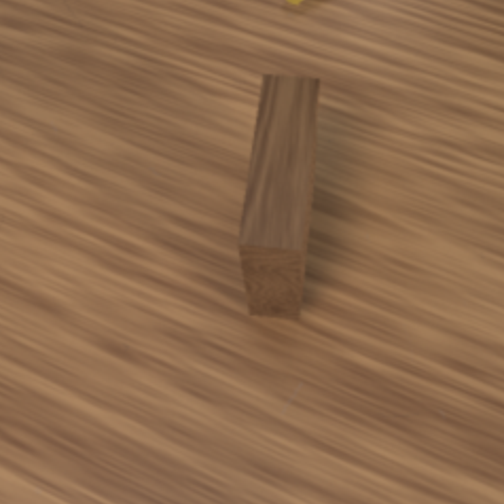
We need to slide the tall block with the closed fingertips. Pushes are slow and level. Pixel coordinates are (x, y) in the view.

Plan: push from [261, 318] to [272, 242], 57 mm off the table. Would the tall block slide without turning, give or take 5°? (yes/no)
yes

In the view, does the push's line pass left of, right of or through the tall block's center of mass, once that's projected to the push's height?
Through it

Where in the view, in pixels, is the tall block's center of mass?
[282, 204]

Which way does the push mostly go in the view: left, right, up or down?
up
